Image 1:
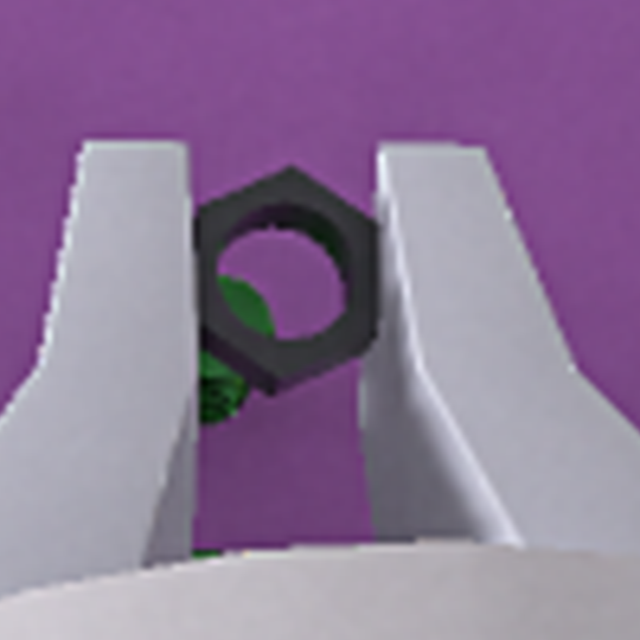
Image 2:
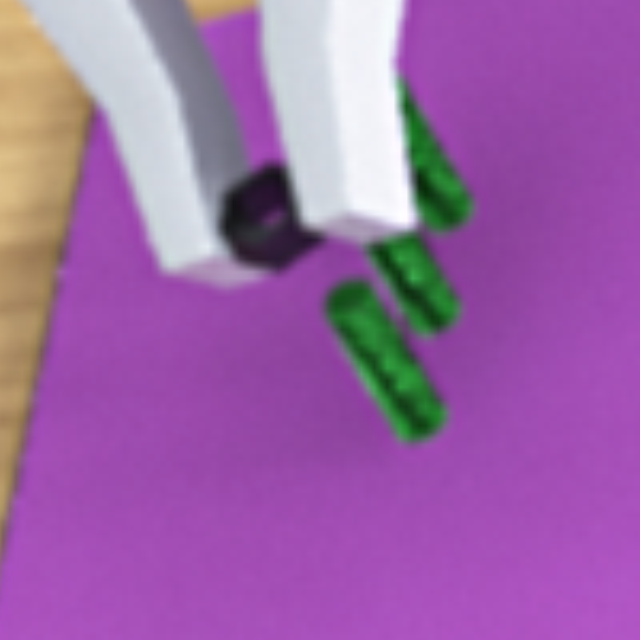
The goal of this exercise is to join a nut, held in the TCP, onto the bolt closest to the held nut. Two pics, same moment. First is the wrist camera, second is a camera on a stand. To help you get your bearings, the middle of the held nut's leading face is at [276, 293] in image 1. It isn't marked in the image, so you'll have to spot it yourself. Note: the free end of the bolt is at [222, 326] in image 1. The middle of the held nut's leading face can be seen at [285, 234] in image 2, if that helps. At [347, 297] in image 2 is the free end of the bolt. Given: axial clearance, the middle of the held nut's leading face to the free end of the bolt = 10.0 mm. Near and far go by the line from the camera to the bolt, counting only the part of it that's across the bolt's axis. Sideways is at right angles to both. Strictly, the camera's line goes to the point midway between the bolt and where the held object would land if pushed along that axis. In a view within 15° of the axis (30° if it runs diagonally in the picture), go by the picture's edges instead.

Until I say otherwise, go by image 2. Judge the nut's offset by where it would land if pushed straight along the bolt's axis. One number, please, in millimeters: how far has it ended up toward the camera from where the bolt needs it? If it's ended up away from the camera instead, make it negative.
-0.8 mm

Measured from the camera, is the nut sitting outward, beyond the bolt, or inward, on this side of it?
Outward

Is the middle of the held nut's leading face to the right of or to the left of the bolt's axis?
left

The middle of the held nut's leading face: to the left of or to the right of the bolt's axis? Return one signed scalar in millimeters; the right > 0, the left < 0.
-2.1

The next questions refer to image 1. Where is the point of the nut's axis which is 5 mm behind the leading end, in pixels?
[286, 270]

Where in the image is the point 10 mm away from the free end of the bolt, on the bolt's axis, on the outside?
[234, 293]

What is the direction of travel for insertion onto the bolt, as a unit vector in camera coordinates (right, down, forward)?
[0.00, 0.35, 0.94]

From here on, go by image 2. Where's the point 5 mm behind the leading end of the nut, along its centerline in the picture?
[263, 202]

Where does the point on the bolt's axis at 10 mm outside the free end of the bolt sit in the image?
[305, 228]

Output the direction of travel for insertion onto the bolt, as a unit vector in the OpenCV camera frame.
[0.41, 0.77, 0.49]

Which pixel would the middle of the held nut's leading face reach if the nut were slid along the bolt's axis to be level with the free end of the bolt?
[326, 303]

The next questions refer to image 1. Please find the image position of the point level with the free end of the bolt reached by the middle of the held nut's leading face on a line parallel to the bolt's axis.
[262, 326]
